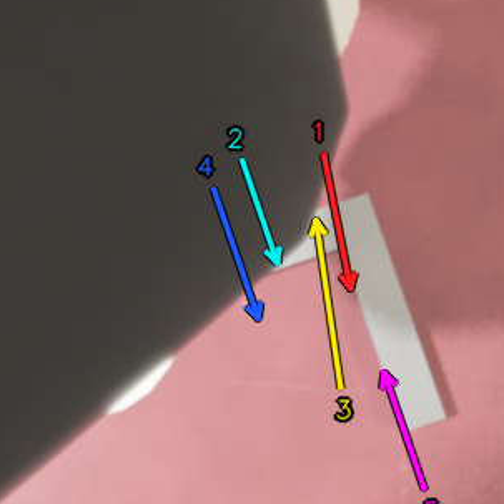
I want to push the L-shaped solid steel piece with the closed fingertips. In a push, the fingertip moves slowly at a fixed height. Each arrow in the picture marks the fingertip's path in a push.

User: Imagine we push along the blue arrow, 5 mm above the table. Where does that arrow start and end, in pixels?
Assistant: From (213, 188) to (258, 318)

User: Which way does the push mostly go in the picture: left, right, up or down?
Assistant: down

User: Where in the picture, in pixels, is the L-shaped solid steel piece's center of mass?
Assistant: (351, 290)

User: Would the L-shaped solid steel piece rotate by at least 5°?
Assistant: Yes.
